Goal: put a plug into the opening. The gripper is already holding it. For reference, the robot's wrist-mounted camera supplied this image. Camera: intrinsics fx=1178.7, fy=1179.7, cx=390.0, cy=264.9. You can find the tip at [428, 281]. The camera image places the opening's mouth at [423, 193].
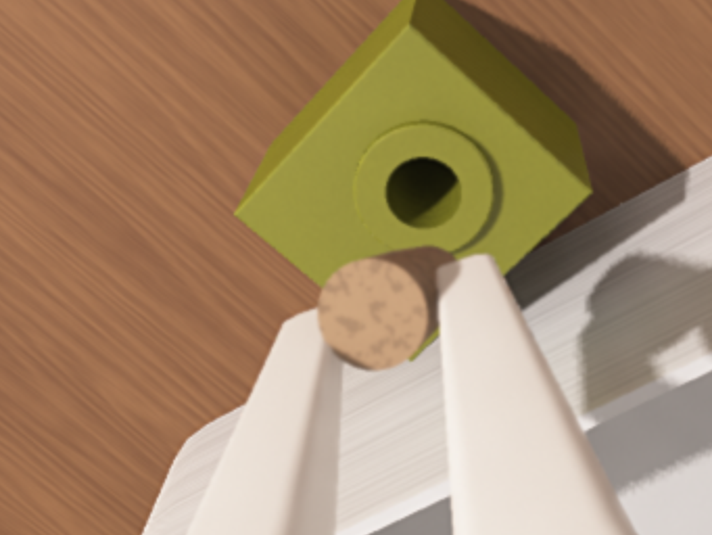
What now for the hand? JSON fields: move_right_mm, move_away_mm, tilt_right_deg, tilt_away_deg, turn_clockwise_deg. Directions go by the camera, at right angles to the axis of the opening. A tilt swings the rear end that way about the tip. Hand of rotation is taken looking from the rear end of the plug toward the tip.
{"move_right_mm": -2.3, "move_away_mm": -1.7, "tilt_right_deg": 10, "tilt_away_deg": 17, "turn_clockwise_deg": 0}

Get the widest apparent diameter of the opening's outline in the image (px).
77

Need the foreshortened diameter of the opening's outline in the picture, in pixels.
72

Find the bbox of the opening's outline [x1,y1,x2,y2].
[385, 157, 461, 228]

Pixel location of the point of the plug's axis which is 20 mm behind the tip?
[398, 299]

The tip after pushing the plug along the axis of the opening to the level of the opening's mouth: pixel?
[436, 204]

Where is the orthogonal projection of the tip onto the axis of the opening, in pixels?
[413, 268]
